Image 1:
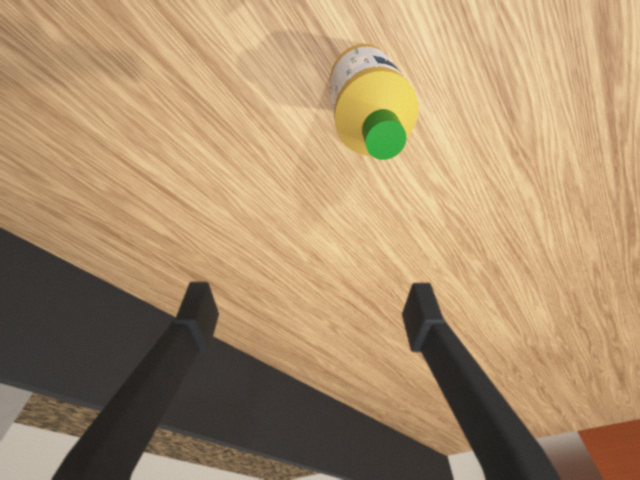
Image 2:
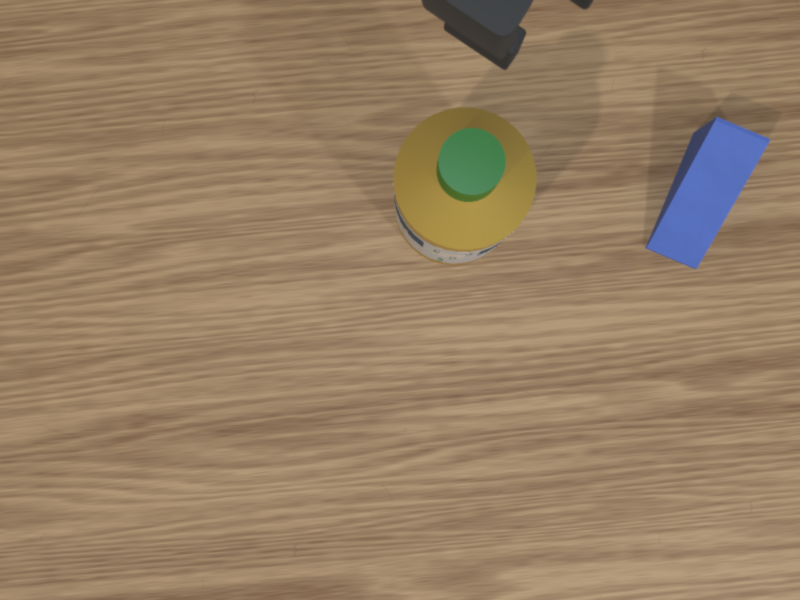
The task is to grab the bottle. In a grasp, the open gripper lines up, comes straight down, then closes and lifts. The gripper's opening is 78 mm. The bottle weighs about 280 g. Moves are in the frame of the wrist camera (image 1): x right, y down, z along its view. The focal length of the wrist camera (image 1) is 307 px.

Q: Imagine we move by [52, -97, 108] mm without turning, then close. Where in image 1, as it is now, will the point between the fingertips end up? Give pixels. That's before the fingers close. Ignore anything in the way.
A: [383, 143]

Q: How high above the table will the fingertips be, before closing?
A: 126 mm

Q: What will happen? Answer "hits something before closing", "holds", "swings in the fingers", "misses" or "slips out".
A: holds

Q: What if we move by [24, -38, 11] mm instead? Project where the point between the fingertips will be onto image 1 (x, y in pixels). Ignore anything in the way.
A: [366, 207]

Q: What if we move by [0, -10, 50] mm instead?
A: [313, 263]

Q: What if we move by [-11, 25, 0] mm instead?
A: [284, 359]

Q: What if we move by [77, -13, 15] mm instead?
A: [482, 264]

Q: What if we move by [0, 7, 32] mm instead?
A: [313, 299]

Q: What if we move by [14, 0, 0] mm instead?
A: [345, 298]

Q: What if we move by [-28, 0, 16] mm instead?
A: [250, 292]
